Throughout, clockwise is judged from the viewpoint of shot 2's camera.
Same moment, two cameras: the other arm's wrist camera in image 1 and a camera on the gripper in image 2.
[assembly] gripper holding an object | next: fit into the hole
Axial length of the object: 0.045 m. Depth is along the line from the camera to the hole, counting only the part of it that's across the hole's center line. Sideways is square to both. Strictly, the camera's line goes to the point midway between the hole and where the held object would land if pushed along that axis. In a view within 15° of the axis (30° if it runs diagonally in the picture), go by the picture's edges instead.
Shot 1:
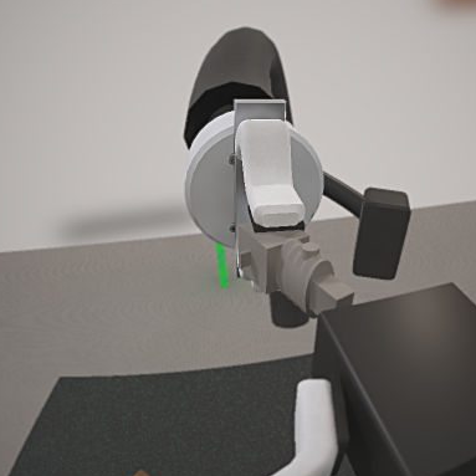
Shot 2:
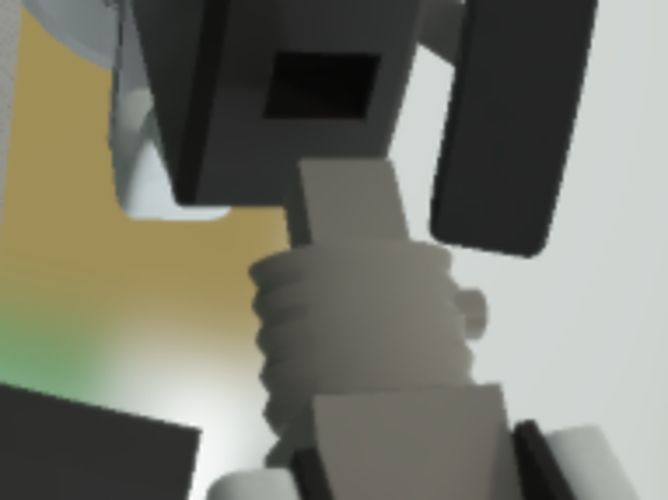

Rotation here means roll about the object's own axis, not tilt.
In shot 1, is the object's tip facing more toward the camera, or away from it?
toward

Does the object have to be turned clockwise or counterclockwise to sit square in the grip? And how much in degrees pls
clockwise, 1 deg

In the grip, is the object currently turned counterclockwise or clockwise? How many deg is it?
counterclockwise, 1 deg
